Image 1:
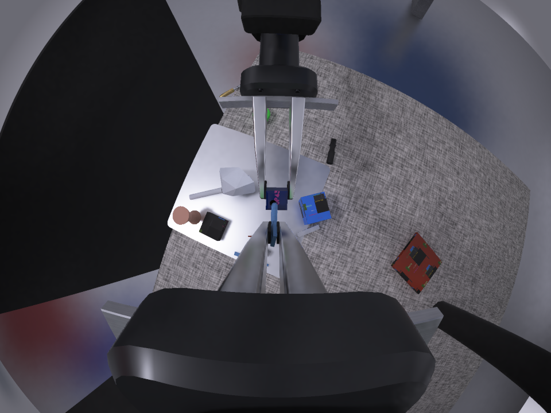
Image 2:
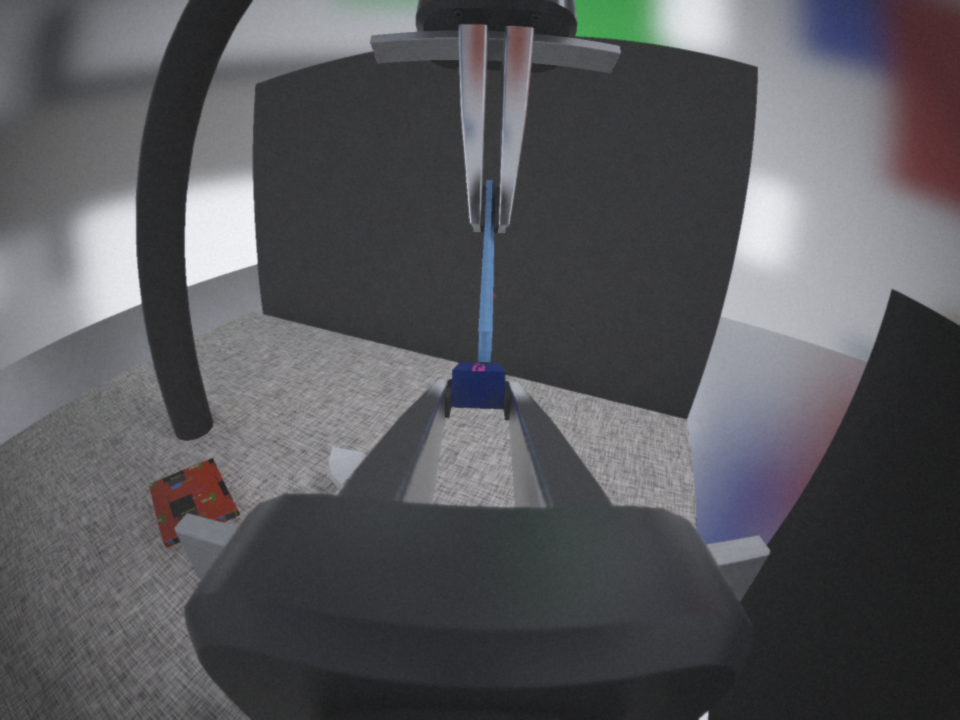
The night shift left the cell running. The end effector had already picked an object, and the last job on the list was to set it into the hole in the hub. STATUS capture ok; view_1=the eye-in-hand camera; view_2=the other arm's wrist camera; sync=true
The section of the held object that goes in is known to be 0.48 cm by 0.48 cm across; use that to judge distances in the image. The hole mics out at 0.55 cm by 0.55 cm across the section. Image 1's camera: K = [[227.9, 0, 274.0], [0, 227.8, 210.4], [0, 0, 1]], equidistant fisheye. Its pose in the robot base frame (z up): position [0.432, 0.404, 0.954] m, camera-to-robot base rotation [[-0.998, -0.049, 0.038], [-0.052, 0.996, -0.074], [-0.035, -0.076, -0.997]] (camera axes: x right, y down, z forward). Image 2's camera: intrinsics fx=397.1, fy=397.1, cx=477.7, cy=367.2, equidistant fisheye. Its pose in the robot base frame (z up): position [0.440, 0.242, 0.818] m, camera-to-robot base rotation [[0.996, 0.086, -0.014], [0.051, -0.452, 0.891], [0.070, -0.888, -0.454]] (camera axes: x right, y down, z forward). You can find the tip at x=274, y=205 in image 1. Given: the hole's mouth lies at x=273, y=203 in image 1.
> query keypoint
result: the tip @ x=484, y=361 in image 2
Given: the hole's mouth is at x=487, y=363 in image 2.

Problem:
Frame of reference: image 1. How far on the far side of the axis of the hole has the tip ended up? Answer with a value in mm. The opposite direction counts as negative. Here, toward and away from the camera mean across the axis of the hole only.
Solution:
1.5
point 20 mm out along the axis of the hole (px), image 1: x=272, y=210
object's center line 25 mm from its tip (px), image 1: x=274, y=214
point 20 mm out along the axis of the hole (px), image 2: x=489, y=313
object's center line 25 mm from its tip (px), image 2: x=486, y=298
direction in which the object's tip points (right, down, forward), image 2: [-0.04, 1.00, 0.07]
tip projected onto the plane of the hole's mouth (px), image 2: x=484, y=363
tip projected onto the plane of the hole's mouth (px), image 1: x=274, y=204
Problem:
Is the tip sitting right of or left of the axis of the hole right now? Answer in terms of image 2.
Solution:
left
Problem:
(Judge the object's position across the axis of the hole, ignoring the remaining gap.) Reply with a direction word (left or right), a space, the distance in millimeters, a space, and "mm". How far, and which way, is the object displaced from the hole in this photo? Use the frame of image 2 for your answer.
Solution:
left 1.3 mm
